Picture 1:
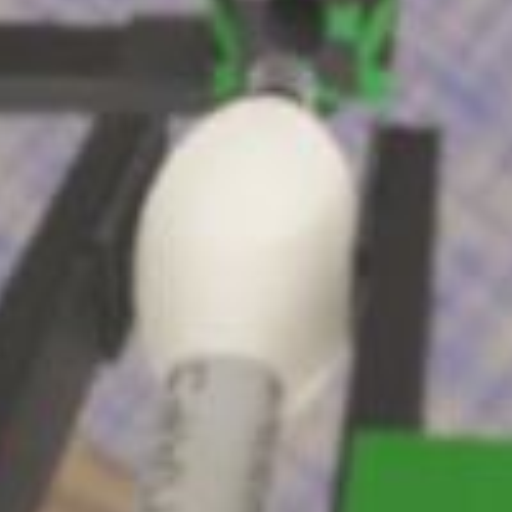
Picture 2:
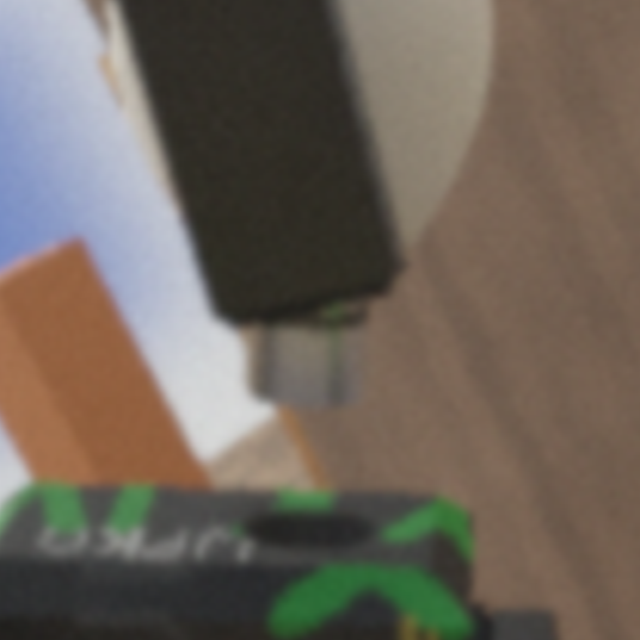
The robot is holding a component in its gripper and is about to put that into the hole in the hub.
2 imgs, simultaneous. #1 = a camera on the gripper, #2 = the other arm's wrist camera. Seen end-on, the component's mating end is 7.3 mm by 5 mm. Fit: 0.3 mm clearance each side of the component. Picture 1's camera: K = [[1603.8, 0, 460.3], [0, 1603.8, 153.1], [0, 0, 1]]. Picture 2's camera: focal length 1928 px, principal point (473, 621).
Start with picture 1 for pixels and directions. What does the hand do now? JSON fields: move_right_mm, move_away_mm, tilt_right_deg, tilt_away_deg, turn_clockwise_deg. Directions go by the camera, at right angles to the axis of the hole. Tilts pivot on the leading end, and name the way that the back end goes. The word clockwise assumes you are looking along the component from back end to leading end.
{"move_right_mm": 0.0, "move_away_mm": 0.0, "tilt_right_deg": 0, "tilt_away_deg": 0, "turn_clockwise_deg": 0}
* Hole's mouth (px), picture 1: (294, 26)
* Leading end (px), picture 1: (283, 87)
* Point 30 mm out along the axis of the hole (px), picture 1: (249, 272)
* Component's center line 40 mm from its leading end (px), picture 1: (212, 480)
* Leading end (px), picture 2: (306, 392)
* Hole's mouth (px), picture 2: (308, 526)
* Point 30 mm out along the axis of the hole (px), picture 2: (301, 12)
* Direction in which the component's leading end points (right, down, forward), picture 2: [-0.03, 0.89, 0.46]
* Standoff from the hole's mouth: 8.6 mm
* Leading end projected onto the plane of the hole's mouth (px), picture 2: (308, 526)
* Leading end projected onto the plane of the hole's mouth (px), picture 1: (294, 26)
